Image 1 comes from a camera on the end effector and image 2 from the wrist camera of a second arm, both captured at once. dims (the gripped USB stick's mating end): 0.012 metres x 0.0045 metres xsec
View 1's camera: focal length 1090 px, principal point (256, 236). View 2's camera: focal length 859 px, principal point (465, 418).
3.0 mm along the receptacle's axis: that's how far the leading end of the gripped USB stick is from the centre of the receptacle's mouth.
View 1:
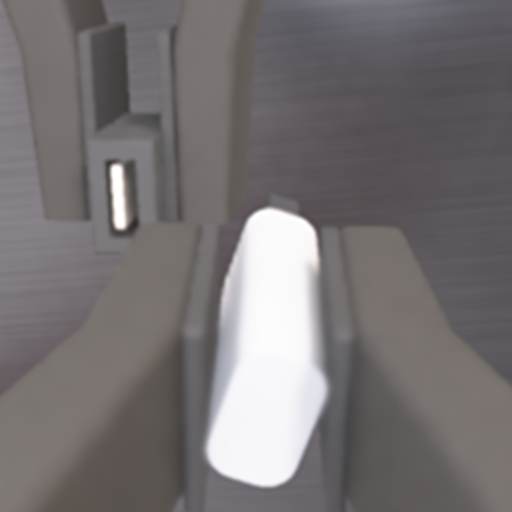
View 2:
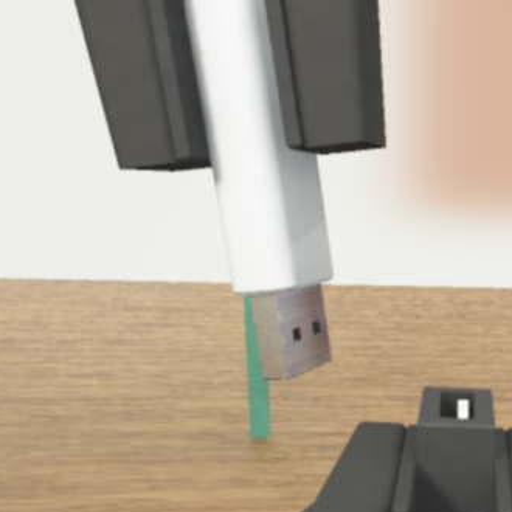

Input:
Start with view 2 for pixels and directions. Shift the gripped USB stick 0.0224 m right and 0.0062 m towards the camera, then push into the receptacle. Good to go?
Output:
Not yet. Tilt the gripped USB stick's back end 8 degrees right and 4 degrees towards the camera, pivoting on its tip. Roll it 21 degrees counterclockwise, as seen from its back end. Then make that move, and slide it straight in.
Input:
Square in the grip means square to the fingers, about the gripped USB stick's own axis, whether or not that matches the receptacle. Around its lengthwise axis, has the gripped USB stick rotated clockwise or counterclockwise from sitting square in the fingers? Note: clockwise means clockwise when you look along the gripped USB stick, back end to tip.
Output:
Clockwise
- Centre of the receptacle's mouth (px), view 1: (122, 199)
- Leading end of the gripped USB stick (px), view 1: (270, 233)
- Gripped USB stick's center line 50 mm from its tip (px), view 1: (266, 401)
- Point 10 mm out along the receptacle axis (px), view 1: (102, 217)
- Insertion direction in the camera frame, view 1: [0.16, -0.29, 0.94]
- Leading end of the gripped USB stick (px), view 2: (299, 370)
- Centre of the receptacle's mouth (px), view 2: (457, 404)
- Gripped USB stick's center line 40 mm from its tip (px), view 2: (252, 75)
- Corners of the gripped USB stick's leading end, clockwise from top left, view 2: (262, 380), (307, 361), (333, 361), (290, 379)
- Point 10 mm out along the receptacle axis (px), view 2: (459, 335)
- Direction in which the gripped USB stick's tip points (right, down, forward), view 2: [0.10, 0.96, 0.25]
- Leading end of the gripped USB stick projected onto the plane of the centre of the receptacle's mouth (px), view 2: (299, 390)
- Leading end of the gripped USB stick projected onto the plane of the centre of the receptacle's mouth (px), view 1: (273, 227)
